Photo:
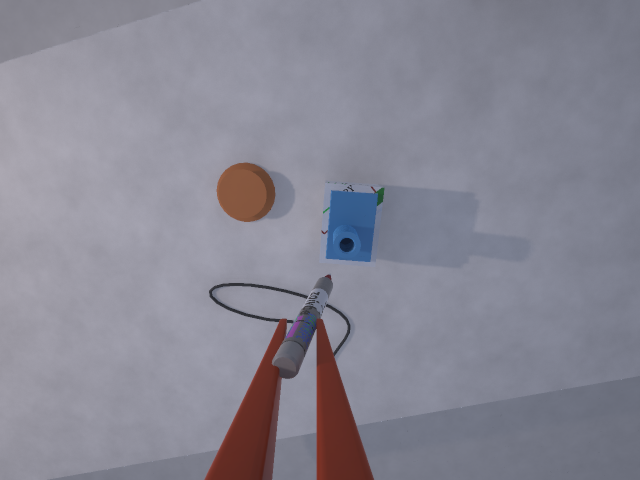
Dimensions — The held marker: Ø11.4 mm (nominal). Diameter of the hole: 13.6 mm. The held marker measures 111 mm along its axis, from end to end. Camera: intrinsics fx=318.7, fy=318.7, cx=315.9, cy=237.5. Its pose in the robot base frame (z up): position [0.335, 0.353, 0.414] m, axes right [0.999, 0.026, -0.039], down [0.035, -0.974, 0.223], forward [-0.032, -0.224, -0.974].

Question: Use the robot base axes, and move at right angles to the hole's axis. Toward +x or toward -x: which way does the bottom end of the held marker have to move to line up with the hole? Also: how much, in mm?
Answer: 15.7 mm +x

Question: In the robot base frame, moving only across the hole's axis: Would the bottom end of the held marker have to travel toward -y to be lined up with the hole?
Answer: no

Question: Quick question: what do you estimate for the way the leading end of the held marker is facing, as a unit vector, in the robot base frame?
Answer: [0.16, 0.01, -0.99]

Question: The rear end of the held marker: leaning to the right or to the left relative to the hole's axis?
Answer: left

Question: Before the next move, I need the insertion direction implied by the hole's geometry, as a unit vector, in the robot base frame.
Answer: [0.00, 0.00, -1.00]

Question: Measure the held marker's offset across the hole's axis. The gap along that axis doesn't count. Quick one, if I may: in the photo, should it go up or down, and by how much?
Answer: Up, 5.0 mm

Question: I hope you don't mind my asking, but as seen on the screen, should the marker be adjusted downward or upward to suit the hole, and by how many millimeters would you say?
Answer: Upward, 5.0 mm
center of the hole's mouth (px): [347, 245]
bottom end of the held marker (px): [329, 274]
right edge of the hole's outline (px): [354, 245]
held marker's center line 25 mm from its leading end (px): [323, 287]
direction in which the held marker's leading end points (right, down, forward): [0.20, -0.22, 0.95]
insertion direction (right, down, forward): [0.04, -0.22, 0.97]
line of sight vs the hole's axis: 15 degrees
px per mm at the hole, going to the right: 1.1

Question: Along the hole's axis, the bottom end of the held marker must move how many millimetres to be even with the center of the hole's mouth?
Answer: Hard to tell from nearly end-on: about 53 to 83 mm. A look from the side would help.
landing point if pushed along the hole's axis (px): [329, 250]
